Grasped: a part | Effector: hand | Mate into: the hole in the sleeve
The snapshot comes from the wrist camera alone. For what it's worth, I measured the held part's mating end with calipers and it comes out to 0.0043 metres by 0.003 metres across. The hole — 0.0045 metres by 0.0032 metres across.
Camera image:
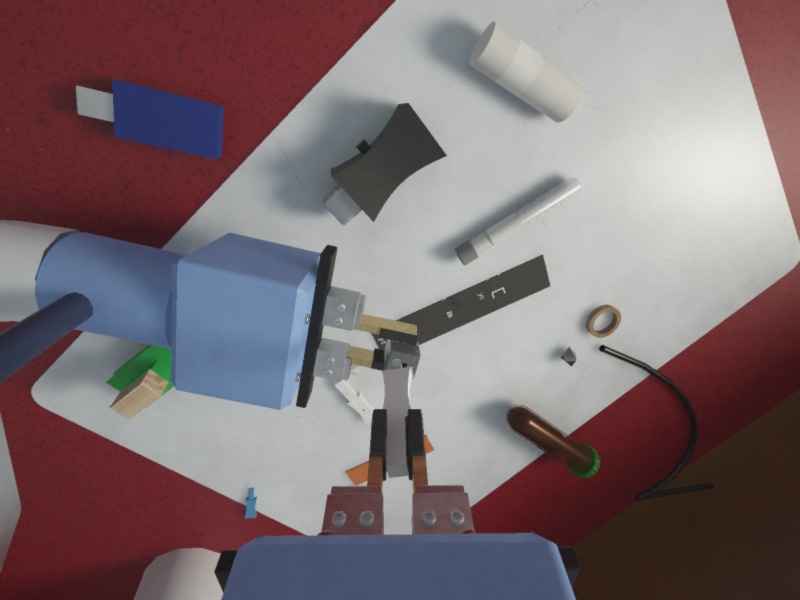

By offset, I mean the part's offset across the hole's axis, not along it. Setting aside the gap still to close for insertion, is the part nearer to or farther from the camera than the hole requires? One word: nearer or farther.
nearer
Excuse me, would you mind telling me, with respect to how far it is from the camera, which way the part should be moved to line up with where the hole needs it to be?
Farther from the camera
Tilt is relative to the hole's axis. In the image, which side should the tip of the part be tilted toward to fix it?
Left
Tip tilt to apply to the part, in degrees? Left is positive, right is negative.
+2°
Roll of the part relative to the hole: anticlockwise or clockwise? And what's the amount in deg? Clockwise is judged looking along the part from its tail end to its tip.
Hard to tell from this view: somewhere between 16° anticlockwise and 50° anticlockwise. A closer look or another angle would help.
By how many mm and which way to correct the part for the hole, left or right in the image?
2.6 mm right
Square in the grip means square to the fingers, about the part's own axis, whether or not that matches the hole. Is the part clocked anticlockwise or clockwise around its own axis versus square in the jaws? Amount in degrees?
Unclear from this view: somewhere between 14° clockwise and 19° anticlockwise. I'd look again from closer, or from another side.
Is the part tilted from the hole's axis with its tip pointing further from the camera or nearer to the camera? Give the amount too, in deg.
6° nearer
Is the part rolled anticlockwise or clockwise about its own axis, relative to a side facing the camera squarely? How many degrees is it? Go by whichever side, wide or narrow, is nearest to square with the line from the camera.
Unclear from this view: somewhere between 12° clockwise and 22° anticlockwise. I'd look again from closer, or from another side.
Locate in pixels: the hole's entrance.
[402, 365]
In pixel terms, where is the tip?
[396, 360]
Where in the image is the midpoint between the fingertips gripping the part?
[397, 422]
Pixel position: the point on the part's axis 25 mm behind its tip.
[397, 396]
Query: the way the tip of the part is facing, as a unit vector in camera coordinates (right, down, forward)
[-0.01, -0.49, 0.87]
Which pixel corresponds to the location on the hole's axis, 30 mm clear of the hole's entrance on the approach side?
[405, 402]
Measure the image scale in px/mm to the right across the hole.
1.9
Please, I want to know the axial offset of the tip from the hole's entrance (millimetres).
10.6
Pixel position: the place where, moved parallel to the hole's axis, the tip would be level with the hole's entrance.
[396, 349]
